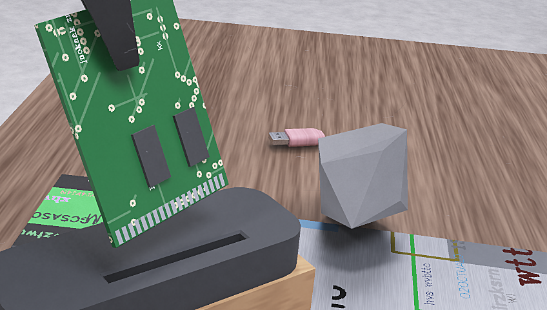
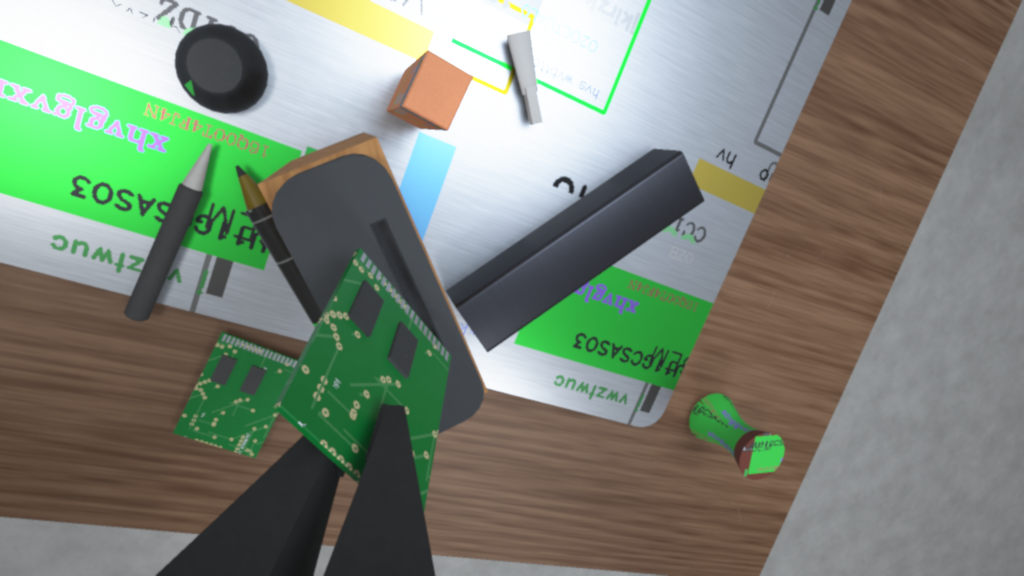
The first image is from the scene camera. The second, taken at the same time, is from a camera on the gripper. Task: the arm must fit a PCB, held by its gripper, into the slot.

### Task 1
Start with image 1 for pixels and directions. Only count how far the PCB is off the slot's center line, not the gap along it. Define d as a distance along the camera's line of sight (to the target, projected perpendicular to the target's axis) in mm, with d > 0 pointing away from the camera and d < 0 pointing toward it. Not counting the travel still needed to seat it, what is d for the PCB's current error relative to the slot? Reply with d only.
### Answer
1.9
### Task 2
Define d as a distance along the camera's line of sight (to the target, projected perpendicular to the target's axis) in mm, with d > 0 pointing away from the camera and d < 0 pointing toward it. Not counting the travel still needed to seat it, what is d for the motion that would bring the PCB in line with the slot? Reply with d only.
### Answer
-1.9
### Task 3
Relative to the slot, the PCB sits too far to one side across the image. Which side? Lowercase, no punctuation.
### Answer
left
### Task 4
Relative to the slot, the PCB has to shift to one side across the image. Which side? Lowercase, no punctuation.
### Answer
right
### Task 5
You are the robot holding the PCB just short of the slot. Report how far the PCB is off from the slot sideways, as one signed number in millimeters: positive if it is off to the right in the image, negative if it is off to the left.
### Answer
-1.3 mm
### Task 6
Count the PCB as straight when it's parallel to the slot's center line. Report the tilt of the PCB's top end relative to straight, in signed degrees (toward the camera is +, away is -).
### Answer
-14°
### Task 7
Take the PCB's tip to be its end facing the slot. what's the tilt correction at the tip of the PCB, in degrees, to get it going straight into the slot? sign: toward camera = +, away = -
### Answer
-14°
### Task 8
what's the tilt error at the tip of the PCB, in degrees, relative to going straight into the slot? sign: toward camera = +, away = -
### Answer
+14°
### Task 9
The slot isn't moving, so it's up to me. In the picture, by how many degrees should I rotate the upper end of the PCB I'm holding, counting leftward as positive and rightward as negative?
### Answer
-19°
